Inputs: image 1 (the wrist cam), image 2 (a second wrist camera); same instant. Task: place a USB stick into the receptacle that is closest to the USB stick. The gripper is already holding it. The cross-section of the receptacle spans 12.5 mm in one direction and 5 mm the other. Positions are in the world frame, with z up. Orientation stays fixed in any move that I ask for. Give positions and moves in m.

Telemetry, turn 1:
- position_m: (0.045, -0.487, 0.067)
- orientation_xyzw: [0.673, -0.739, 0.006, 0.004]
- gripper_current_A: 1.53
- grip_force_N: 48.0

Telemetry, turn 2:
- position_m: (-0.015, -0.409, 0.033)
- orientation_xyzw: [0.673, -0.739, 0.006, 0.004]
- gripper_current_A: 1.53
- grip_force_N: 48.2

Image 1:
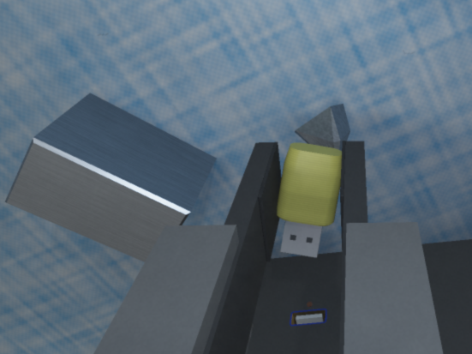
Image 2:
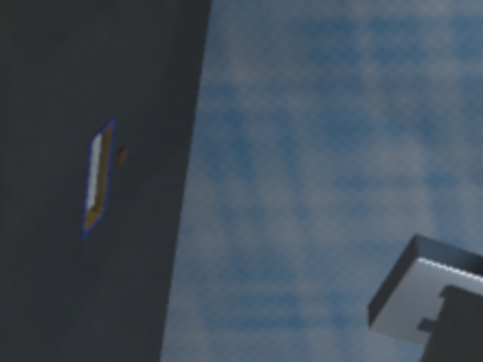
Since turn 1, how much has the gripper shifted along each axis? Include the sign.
(-0.060, 0.078, -0.034)
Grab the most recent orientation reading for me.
[0.673, -0.739, 0.006, 0.004]
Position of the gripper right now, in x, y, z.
(-0.015, -0.409, 0.033)
